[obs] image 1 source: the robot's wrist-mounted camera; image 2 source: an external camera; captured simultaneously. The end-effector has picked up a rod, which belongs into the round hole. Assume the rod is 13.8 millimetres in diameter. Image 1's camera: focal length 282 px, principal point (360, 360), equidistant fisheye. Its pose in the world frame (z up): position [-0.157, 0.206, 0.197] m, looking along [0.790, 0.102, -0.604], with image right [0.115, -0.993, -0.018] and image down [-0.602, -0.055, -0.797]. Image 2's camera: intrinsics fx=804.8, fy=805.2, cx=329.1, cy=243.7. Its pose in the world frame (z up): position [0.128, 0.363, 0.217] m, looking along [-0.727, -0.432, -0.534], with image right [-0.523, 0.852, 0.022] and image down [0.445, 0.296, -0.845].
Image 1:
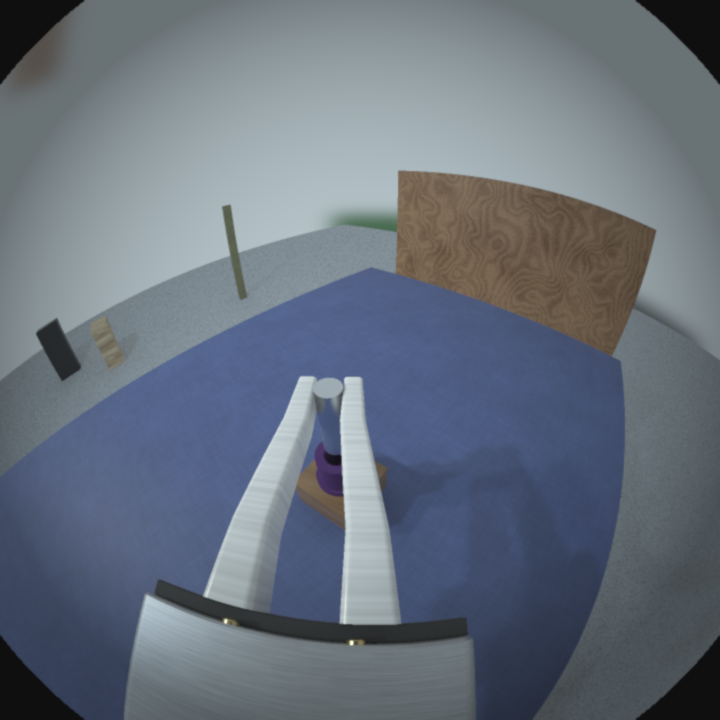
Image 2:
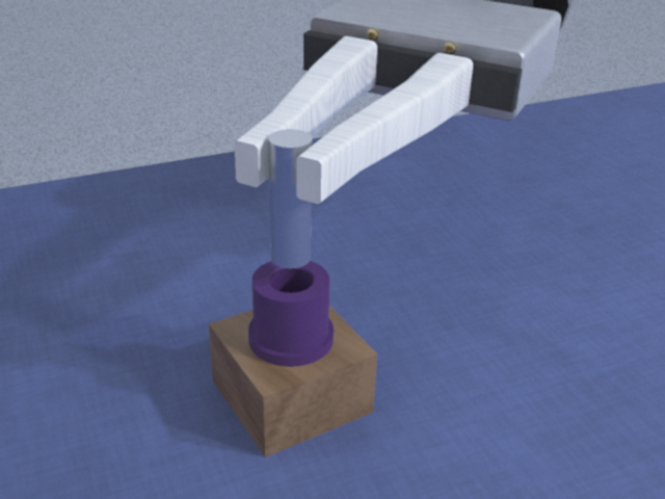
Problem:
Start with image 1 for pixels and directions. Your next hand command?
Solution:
It's lined up and straight, so slide it straight in.
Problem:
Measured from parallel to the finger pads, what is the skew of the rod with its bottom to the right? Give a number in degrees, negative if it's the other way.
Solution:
0
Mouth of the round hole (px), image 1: (337, 454)
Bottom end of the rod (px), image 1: (335, 444)
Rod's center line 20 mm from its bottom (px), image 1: (332, 422)
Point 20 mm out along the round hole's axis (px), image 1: (334, 433)
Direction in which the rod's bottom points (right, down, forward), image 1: [0.02, 0.80, 0.61]
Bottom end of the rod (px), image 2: (290, 257)
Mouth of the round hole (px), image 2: (290, 279)
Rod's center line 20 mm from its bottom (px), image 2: (290, 206)
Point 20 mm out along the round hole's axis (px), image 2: (290, 230)
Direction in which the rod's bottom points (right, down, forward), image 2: [-0.02, 0.85, 0.53]
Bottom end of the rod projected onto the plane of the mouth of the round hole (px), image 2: (290, 279)
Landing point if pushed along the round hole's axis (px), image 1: (337, 453)
